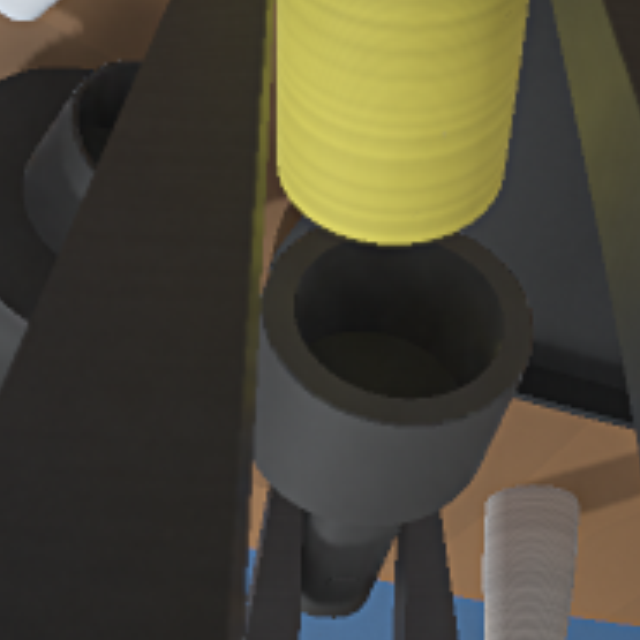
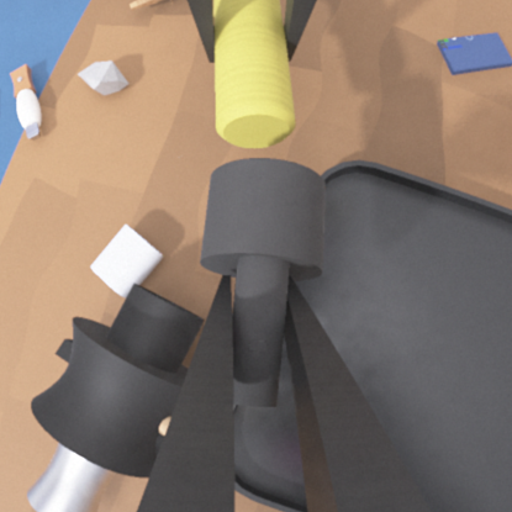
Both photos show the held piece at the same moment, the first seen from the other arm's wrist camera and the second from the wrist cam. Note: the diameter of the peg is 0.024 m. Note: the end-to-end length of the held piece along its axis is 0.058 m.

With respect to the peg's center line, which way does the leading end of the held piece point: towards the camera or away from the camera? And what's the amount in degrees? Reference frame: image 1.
0°
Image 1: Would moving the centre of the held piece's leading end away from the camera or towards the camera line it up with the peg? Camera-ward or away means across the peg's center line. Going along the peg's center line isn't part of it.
away
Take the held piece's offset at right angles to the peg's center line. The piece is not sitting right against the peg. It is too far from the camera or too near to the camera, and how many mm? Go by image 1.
Too near to the camera, by 4.2 mm.
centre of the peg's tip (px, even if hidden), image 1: (389, 173)
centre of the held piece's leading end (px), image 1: (399, 312)
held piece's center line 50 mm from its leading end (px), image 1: (333, 512)
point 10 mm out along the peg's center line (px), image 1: (385, 234)
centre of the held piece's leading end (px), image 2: (267, 183)
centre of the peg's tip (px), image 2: (256, 132)
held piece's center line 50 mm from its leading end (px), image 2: (251, 370)
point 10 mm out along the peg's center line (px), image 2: (258, 162)
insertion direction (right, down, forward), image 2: [0.00, -0.94, 0.34]
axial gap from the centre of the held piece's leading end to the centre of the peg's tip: 18.9 mm
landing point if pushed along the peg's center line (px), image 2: (263, 124)
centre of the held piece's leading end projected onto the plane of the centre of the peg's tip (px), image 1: (411, 203)
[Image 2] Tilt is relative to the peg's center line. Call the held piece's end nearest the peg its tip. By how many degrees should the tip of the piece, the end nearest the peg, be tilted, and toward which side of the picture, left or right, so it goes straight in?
7° to the left
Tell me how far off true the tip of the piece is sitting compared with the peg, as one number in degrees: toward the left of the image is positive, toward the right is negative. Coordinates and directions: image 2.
-7°
